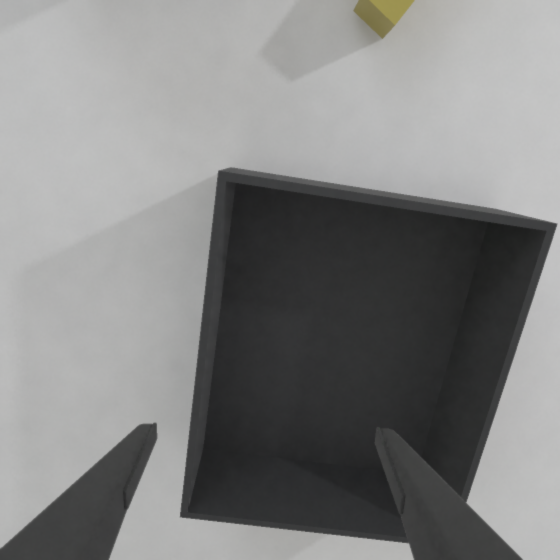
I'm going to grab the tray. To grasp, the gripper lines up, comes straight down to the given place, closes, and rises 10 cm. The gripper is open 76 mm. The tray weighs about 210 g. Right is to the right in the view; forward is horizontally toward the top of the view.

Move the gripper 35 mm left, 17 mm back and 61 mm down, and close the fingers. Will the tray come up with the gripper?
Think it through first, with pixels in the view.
Open fingertips: (120, 386) and (274, 389)
Their height above the table: 61 mm
Way in: clear.
Between the pads: nothing. They close 3 mm short of it.
Answer: No.

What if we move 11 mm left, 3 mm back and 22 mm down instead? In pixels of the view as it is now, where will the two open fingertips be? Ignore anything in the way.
(144, 403) and (336, 407)
